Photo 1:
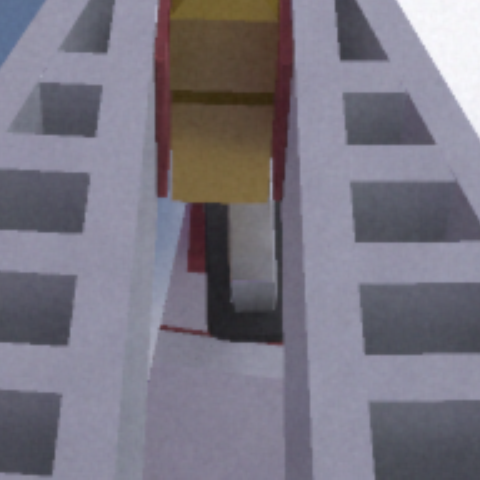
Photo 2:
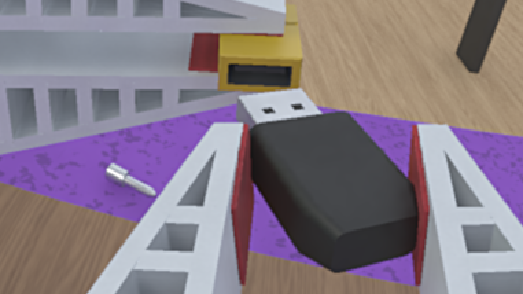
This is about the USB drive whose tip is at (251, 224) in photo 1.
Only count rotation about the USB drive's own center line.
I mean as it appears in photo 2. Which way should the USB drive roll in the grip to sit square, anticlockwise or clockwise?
anticlockwise
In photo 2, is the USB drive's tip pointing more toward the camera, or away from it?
away
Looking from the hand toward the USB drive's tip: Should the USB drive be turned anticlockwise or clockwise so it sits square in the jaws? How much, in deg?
anticlockwise, 8.6°
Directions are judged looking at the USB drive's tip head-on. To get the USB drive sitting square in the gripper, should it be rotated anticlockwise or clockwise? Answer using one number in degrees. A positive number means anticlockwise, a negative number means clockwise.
-8.6
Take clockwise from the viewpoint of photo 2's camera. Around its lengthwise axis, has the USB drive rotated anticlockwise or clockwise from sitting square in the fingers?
clockwise
